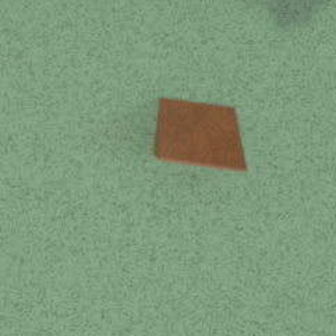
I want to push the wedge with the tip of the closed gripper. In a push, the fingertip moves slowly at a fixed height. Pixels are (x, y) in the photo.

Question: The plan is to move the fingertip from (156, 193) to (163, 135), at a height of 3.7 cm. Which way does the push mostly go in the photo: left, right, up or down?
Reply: up

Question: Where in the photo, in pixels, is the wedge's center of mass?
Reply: (196, 140)

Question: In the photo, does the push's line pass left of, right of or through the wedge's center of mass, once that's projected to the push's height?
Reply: Left of it

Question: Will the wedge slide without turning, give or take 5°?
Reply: No.
